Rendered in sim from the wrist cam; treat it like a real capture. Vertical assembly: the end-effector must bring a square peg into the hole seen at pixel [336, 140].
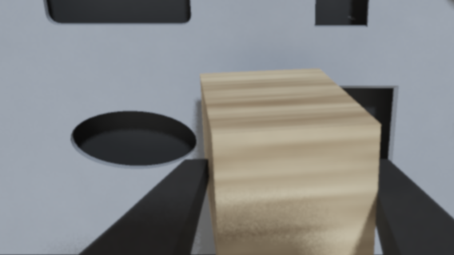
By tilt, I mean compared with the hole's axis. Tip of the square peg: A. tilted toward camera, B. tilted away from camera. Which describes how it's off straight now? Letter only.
B

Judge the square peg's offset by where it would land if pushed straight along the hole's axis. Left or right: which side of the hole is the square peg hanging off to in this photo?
left

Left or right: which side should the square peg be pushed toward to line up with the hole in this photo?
right

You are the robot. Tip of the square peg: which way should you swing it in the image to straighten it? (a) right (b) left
a

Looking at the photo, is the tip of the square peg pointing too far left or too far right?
It's pointing too far left.

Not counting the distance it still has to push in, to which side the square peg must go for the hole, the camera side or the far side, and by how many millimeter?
To the far side, 9.7 mm.

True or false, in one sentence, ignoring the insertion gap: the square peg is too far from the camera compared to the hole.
False, it is not too far from the camera.
